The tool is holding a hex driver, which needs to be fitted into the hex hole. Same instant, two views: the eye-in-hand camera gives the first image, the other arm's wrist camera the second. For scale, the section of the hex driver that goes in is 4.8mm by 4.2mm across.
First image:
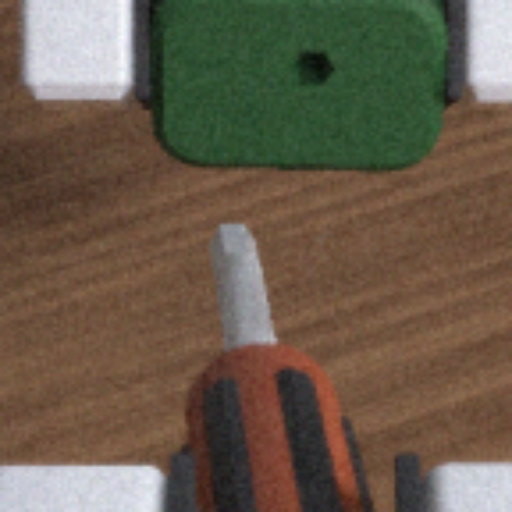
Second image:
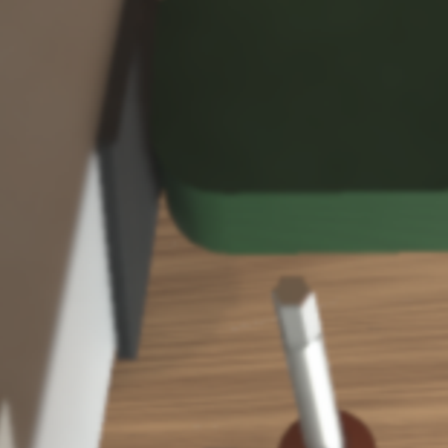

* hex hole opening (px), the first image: x=312, y=68
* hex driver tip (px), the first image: x=231, y=241
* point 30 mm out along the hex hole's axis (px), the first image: x=316, y=173
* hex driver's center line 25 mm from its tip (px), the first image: x=246, y=326
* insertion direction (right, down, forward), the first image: [0.00, -0.49, 0.87]
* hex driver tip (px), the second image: x=291, y=291
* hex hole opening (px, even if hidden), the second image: x=372, y=163
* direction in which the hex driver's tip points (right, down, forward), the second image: [-0.06, -0.64, -0.77]
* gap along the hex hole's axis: 0.042 m
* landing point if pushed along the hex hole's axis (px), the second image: x=278, y=139
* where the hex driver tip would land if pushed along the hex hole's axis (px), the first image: x=237, y=87

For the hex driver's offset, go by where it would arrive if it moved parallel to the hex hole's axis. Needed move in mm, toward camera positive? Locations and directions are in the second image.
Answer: 3 mm

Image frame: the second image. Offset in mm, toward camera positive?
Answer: -3 mm

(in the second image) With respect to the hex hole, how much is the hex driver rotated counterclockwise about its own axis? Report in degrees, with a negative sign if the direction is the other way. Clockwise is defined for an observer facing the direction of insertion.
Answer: +2

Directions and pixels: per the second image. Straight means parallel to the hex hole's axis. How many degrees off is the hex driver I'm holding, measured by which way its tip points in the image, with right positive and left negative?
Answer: -4°

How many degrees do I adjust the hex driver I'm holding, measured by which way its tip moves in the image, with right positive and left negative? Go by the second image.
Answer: 4°

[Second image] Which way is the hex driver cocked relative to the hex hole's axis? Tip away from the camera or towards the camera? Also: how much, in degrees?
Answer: 8° away

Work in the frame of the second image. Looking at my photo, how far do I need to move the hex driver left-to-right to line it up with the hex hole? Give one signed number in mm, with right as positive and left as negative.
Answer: +9 mm

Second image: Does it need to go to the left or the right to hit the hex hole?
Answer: right

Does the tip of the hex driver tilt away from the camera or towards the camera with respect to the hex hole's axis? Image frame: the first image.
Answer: away

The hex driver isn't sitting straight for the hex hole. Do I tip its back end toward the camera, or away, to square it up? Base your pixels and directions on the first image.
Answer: Away

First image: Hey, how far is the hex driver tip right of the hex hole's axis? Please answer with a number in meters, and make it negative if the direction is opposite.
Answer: -0.009
